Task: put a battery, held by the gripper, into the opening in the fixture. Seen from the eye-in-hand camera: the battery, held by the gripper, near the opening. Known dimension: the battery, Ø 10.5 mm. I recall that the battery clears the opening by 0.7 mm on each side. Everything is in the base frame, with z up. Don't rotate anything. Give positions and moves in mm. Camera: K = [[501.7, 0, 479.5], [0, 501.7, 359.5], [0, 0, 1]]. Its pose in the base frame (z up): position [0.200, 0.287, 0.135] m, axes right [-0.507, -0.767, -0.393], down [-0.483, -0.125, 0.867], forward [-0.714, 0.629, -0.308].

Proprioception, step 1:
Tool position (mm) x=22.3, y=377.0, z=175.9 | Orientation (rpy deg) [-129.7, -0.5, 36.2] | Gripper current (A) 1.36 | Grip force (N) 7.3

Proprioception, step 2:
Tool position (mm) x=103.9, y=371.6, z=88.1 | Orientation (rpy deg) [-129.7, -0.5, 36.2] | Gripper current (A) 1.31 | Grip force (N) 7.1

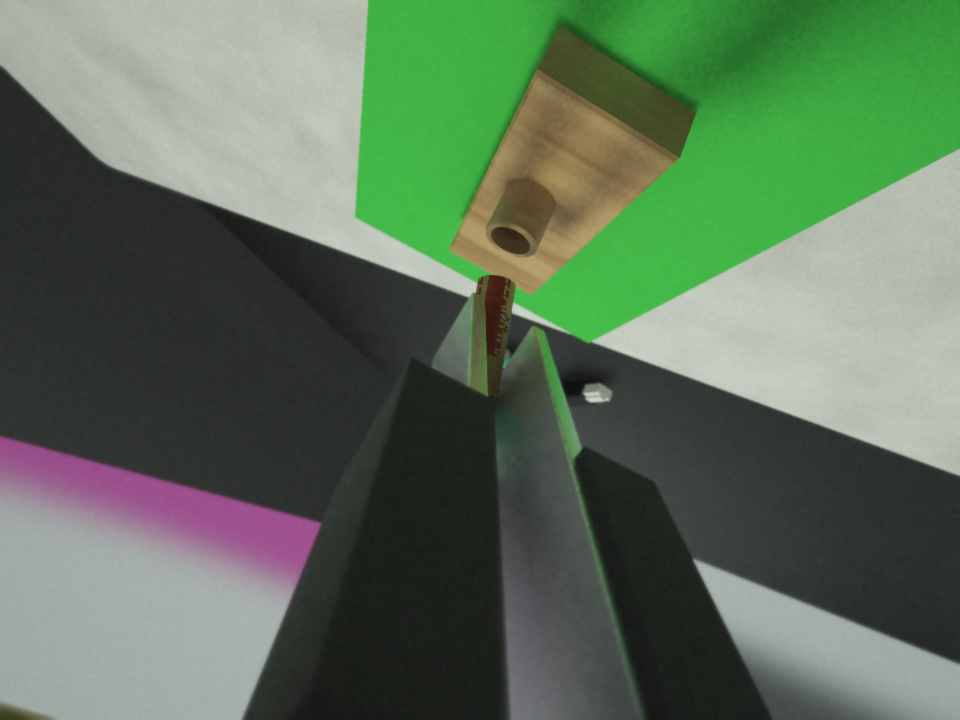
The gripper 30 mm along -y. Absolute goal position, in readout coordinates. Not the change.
x=103.9, y=341.6, z=88.1
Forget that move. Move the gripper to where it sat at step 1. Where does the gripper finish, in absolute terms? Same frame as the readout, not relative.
x=22.3, y=377.0, z=175.9
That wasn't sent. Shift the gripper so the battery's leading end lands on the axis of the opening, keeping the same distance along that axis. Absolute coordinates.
x=105.2, y=372.5, z=88.1
